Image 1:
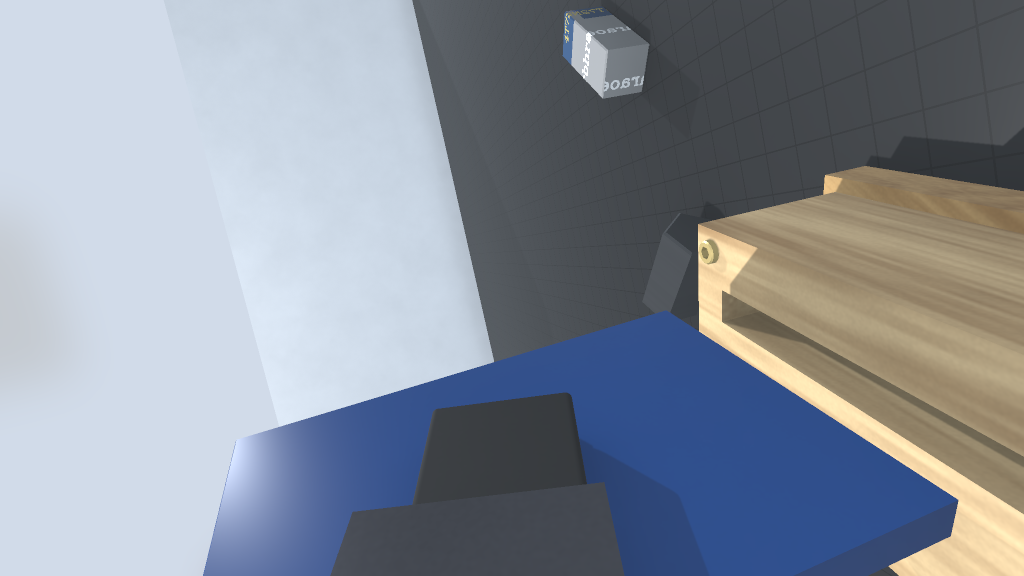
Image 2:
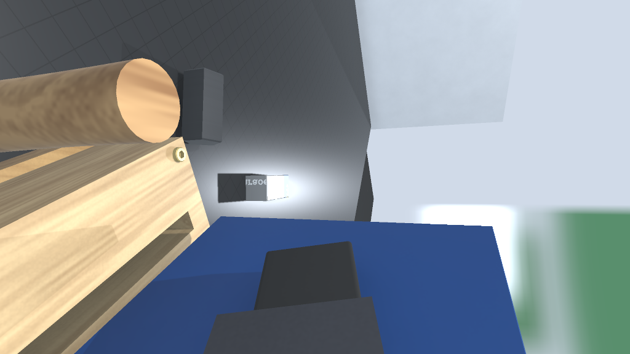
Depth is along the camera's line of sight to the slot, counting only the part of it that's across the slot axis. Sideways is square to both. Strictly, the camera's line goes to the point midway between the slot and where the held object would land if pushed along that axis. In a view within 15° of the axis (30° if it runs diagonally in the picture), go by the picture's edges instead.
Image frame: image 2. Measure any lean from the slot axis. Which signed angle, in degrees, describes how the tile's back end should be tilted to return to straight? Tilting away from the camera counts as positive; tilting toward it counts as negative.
+2°

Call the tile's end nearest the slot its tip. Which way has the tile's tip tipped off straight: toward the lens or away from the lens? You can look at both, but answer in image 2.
Away from the lens, by 2°.
